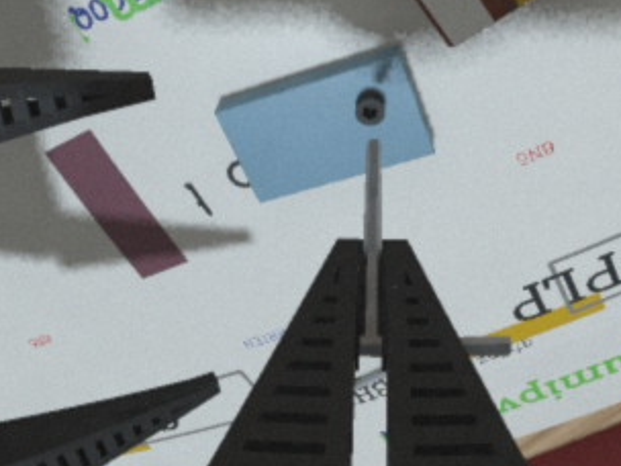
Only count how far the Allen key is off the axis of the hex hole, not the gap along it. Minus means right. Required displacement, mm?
1 mm

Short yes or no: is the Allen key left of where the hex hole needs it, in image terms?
No

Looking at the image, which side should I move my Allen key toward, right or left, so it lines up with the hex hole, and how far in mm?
Left, 1 mm

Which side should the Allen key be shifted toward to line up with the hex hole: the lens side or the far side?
the far side

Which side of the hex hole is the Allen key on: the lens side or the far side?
the lens side
